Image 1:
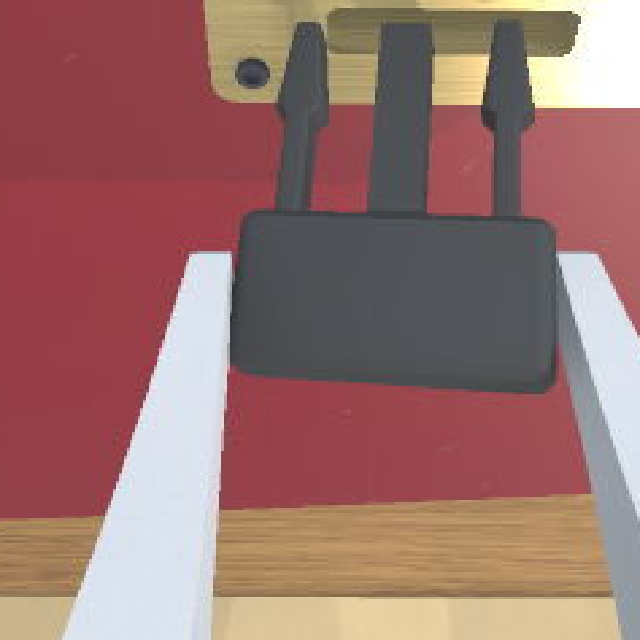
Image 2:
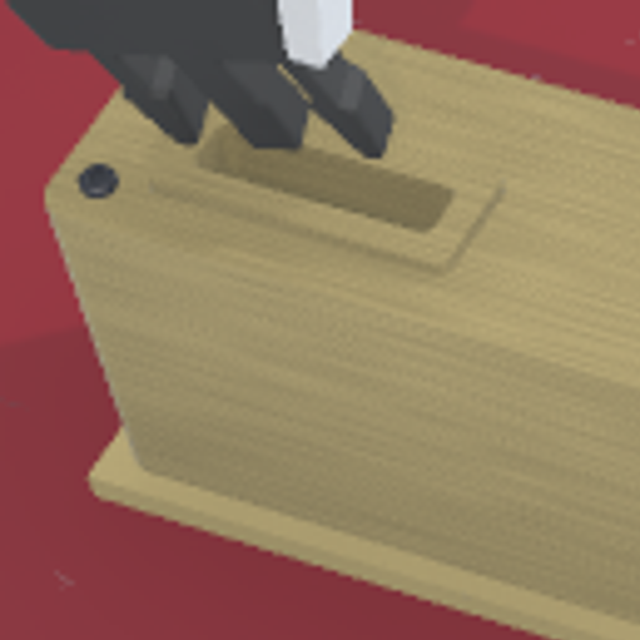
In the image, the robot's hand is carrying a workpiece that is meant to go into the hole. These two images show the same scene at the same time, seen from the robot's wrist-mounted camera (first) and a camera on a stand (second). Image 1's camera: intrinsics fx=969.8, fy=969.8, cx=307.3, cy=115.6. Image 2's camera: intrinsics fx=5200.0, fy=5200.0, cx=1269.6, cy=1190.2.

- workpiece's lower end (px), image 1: (408, 33)
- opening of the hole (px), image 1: (451, 32)
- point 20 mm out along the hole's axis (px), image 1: (467, 152)
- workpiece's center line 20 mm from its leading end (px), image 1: (398, 192)
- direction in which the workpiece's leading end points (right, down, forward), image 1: [0.10, -0.89, 0.44]
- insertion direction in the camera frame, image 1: [0.02, -0.70, 0.72]
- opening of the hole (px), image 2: (324, 177)
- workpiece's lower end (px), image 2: (284, 128)
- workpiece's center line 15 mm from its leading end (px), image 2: (225, 63)
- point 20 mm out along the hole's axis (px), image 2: (286, 44)
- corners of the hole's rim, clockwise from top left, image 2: (221, 121), (460, 190), (429, 235), (189, 165)
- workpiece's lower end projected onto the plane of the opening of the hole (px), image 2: (291, 149)
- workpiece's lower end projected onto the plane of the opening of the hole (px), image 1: (406, 16)
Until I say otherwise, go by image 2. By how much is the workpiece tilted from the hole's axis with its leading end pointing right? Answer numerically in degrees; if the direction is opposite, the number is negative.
16
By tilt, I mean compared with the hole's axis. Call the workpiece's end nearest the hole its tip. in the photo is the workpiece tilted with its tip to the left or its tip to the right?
right
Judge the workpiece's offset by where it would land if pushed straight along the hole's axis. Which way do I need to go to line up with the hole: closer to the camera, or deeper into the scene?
Closer to the camera.
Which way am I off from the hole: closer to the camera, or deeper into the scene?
Deeper into the scene.
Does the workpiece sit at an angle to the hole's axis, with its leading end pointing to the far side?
yes
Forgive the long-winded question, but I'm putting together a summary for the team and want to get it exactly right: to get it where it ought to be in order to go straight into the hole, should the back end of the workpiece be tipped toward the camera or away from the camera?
Away
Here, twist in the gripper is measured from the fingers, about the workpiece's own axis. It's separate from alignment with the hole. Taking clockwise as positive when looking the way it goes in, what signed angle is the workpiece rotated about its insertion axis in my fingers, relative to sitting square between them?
-10°
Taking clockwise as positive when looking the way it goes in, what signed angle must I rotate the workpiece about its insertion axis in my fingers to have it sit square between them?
10°
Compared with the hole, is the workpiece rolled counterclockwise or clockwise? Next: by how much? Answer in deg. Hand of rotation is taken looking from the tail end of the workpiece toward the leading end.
9 degrees counterclockwise
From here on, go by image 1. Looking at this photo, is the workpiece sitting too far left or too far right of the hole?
It's sitting too far left.
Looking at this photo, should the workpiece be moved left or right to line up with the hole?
It should be moved right.
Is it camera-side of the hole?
Yes.
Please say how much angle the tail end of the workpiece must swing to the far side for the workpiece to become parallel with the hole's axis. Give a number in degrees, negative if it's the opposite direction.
-19
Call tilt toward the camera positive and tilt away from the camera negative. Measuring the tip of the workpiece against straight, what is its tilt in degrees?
+19°
